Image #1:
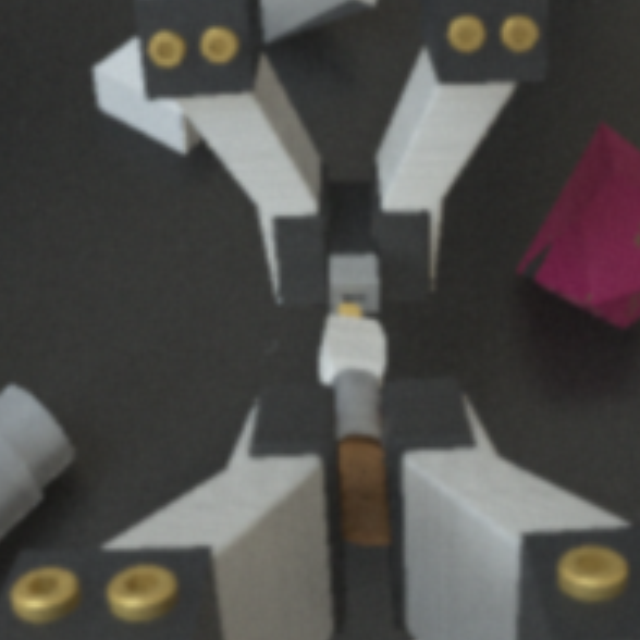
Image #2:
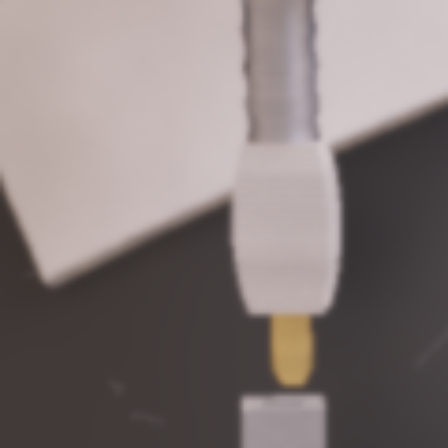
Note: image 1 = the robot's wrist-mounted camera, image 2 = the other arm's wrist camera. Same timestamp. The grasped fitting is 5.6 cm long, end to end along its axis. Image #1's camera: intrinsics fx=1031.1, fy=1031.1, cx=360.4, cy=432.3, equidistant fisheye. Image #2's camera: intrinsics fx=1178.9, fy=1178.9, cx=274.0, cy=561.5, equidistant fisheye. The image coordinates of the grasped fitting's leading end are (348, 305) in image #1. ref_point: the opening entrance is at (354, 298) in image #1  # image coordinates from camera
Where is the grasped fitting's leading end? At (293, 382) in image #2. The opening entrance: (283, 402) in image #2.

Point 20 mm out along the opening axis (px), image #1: (357, 376)
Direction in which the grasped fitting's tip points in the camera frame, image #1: [-0.05, -0.58, 0.81]
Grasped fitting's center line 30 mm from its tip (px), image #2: (280, 65)
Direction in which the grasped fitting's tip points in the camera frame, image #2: [0.04, 0.89, 0.46]
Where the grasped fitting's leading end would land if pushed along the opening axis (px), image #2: (293, 402)
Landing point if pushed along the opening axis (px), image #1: (348, 298)
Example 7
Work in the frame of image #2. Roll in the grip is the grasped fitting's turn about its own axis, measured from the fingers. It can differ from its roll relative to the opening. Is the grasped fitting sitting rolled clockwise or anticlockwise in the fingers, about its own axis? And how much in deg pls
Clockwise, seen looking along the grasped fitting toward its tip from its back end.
Unclear from this view: probably between 41° clockwise and 2° anticlockwise. I'd look again from closer, or from another side.
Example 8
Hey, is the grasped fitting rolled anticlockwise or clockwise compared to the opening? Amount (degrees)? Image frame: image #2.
Unclear from this view: probably between 29° clockwise and 13° anticlockwise. I'd look again from closer, or from another side.
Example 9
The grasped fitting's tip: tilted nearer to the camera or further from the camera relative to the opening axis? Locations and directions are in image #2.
Further
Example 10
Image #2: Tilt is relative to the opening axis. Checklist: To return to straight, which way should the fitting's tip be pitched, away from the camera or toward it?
The tip should be pitched 7° toward the camera.
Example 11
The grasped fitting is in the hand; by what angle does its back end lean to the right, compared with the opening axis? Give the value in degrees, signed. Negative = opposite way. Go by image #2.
-1
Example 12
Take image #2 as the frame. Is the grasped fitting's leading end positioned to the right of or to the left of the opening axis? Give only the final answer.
Right
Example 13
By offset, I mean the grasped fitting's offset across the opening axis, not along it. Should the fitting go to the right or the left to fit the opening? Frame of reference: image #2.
It should go to the left.
